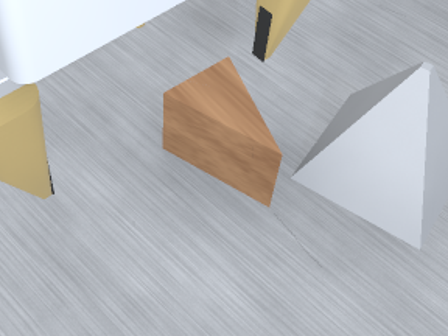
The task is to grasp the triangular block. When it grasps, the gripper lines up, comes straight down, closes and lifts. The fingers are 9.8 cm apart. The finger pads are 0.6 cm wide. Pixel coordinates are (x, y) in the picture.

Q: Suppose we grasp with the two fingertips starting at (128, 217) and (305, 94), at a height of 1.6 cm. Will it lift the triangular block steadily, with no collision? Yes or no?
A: Yes
